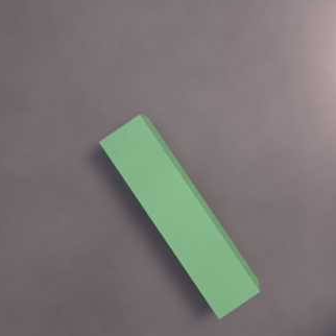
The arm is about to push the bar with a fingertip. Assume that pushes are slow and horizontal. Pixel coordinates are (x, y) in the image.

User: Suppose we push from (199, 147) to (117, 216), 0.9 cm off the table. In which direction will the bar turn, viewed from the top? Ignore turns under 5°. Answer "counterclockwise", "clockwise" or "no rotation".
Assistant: counterclockwise
